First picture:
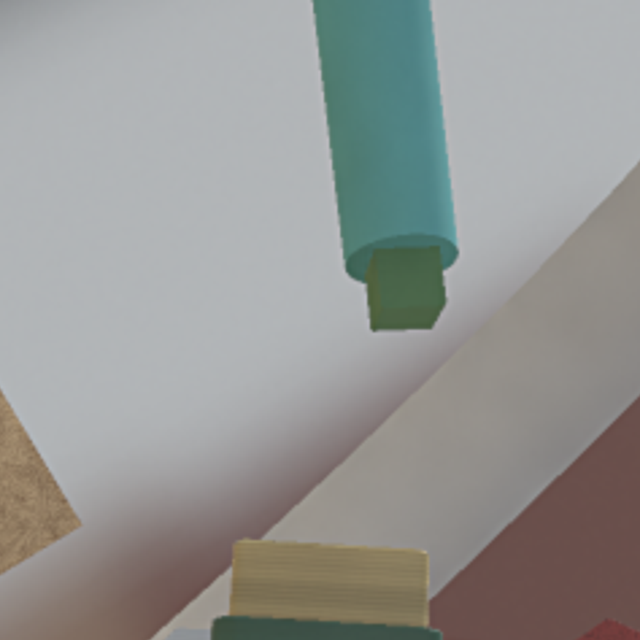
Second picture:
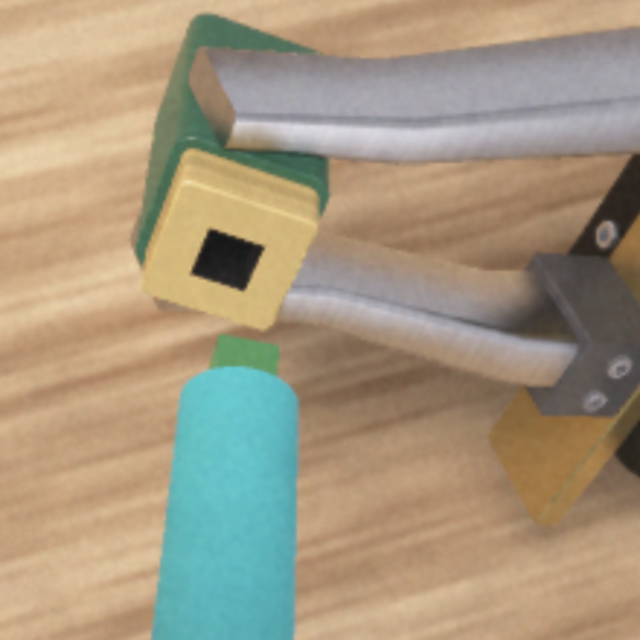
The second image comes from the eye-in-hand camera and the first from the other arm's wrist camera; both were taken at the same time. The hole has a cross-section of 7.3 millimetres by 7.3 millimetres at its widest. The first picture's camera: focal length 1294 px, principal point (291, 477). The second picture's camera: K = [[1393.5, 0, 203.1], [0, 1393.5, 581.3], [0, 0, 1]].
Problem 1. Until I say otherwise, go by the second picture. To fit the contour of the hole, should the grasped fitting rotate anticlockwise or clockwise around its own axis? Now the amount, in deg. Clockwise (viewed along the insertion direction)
Clockwise, 7°

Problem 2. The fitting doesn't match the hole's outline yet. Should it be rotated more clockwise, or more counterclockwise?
It should be rotated more clockwise.

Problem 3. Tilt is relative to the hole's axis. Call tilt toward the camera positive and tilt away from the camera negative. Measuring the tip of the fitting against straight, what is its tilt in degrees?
+9°

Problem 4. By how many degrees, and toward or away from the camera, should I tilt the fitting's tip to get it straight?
9 degrees, away from the camera.

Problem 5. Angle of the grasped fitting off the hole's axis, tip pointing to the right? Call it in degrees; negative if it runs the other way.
0

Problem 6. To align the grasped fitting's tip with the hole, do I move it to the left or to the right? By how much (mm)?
Left, 3 mm

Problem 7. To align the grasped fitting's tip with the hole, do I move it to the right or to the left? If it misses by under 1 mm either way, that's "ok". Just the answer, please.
Left

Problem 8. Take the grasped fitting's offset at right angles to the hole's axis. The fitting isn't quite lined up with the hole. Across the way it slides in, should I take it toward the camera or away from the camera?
away

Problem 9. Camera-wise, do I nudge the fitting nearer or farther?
farther
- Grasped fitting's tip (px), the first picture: (408, 318)
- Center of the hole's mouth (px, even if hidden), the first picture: (330, 565)
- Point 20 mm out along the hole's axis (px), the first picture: (341, 378)
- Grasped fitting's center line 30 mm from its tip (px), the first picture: (378, 66)
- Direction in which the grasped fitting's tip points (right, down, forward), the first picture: [0.09, 0.96, -0.25]
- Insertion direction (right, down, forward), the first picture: [-0.06, 0.96, -0.29]
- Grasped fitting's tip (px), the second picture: (242, 358)
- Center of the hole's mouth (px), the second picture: (227, 260)
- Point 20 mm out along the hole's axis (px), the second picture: (219, 360)
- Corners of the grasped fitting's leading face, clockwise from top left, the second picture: (218, 332), (279, 344), (264, 383), (206, 372)
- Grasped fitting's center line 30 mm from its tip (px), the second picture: (226, 582)
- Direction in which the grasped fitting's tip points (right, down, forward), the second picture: [0.07, -0.84, 0.54]
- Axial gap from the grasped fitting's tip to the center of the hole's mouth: 27 mm
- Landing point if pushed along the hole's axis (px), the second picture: (250, 220)
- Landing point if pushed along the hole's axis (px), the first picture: (398, 567)

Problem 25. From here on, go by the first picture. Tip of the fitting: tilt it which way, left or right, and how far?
8° to the left

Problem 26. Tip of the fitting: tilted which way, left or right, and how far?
8° to the right
